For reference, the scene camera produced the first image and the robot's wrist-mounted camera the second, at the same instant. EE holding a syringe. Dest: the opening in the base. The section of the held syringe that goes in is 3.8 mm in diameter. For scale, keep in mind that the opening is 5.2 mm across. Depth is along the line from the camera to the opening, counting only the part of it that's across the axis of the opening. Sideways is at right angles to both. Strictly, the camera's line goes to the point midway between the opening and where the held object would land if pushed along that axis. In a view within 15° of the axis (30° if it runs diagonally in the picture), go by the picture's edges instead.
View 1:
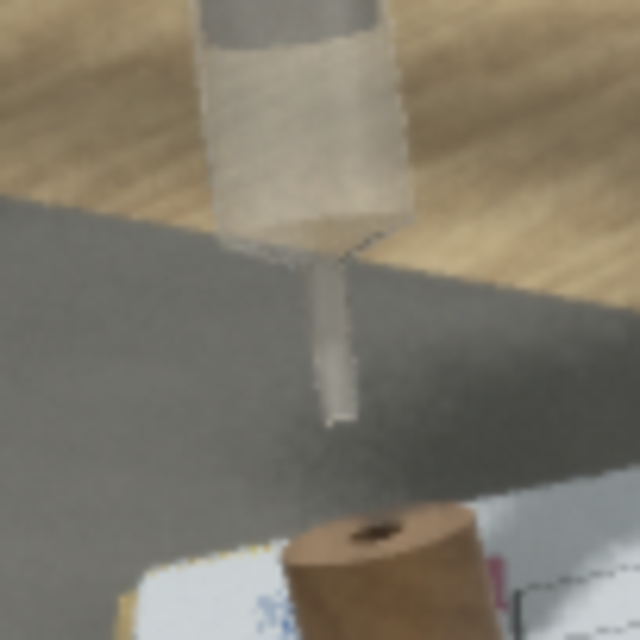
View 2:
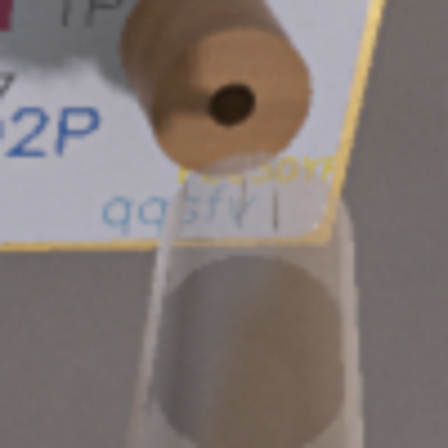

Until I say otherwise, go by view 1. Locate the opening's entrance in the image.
[376, 533]
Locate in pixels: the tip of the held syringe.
[341, 419]
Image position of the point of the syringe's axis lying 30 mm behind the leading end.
[298, 78]
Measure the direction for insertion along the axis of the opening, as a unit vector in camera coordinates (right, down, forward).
[0.24, 0.96, 0.14]
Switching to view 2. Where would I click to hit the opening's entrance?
[232, 105]
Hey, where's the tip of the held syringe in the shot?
[260, 164]
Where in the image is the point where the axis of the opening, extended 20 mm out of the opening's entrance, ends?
[289, 208]
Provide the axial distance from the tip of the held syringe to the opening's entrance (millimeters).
10.6 mm
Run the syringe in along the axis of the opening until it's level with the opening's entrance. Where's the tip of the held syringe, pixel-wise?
[231, 111]
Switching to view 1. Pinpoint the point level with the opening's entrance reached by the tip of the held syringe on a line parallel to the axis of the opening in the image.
[368, 535]
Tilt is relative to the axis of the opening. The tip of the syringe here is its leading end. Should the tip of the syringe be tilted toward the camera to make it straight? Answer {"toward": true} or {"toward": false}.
{"toward": false}
